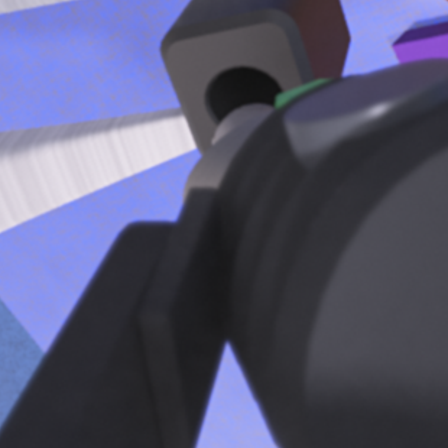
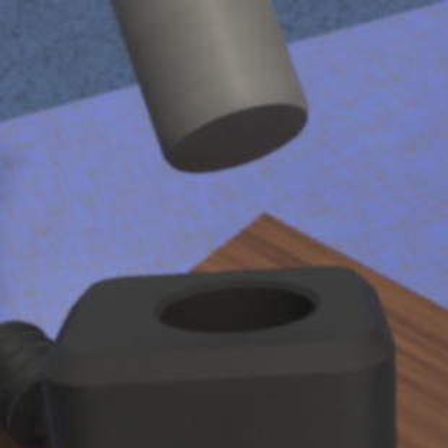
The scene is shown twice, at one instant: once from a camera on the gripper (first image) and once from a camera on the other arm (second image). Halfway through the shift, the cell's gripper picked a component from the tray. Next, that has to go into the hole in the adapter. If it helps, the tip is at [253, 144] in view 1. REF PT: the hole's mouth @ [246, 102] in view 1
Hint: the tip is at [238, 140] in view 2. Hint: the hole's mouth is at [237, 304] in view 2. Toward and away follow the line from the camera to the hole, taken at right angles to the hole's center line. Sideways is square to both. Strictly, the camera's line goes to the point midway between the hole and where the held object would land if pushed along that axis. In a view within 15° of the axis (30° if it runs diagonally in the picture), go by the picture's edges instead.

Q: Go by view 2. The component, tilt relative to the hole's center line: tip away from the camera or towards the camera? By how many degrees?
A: towards, 31 degrees
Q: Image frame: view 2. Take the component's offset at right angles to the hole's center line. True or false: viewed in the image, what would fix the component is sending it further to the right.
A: False
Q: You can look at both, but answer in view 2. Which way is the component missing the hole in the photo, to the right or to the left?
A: It's missing it to the right.
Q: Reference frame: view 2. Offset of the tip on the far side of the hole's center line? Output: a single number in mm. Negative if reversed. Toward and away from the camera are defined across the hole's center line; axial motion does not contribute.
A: 4.3
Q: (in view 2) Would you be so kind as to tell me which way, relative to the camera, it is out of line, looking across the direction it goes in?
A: Away from the camera
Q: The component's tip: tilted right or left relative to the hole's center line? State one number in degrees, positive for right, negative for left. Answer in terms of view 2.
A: 14
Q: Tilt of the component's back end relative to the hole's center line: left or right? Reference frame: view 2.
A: left
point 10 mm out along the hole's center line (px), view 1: [232, 131]
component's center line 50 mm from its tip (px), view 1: [340, 211]
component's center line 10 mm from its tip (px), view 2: [203, 38]
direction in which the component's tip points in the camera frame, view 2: [0.33, 0.94, -0.09]
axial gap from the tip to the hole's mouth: 13.9 mm
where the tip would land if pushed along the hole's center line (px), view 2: [249, 289]
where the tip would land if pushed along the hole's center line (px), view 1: [270, 102]
